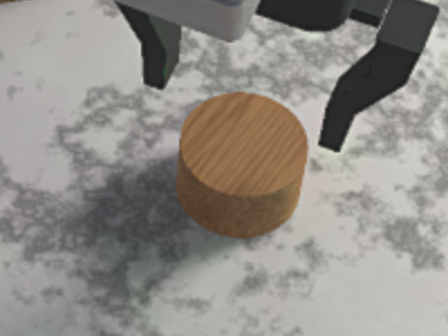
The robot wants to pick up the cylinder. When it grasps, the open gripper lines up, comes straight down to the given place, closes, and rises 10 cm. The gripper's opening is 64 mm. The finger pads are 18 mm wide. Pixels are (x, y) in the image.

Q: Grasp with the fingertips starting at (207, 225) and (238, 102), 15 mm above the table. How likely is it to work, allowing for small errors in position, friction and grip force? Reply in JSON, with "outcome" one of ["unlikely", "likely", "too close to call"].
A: {"outcome": "likely"}
